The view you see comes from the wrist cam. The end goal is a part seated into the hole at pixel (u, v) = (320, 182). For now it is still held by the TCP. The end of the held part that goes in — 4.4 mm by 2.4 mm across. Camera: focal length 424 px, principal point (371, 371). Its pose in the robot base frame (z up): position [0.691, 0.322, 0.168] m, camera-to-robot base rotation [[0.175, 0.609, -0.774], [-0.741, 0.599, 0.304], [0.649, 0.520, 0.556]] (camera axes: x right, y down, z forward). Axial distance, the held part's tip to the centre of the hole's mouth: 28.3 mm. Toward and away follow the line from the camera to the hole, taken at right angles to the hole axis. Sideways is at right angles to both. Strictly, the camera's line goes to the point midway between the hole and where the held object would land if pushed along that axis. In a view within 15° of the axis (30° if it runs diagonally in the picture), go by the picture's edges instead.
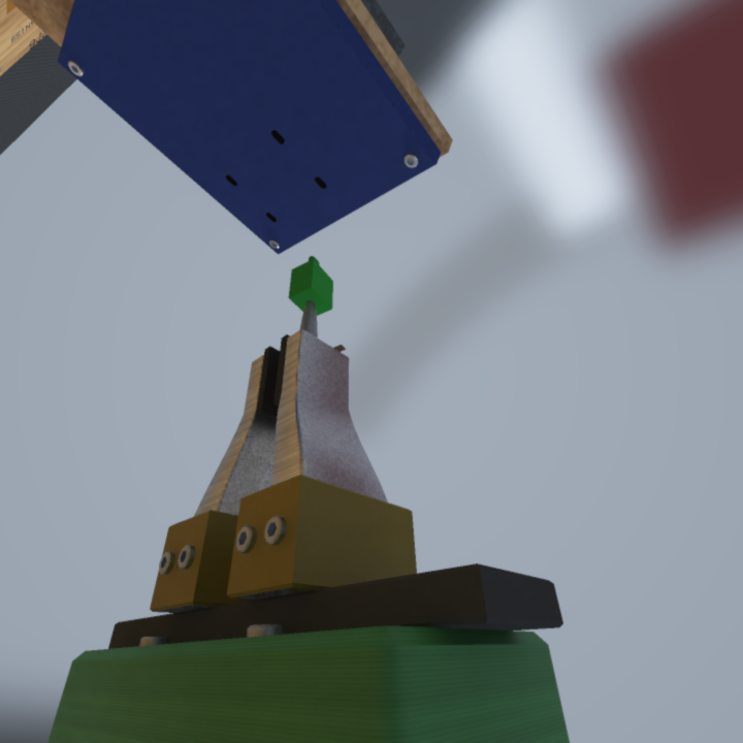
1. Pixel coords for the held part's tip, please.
(314, 260)
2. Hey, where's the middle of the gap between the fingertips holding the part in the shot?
(300, 354)
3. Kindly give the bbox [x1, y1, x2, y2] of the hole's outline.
[314, 176, 326, 188]
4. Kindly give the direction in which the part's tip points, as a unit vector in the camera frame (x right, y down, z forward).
[-0.03, -0.83, 0.56]
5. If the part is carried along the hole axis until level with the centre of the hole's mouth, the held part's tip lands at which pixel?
(342, 203)
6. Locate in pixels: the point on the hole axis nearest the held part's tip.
(288, 240)
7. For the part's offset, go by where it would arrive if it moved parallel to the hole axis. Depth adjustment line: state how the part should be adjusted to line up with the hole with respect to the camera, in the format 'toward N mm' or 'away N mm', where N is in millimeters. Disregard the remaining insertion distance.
toward 2 mm
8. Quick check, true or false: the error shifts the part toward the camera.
False
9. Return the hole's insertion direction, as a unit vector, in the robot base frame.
[-0.80, -0.60, 0.00]
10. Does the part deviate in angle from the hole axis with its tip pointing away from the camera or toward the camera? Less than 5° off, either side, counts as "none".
Away
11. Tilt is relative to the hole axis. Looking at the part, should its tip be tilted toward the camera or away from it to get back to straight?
toward
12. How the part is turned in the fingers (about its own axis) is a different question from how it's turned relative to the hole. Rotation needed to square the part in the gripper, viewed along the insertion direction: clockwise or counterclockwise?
Counterclockwise
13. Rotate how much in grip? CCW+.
+12°
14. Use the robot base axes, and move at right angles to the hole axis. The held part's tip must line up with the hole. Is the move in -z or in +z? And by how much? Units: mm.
-z, 10 mm
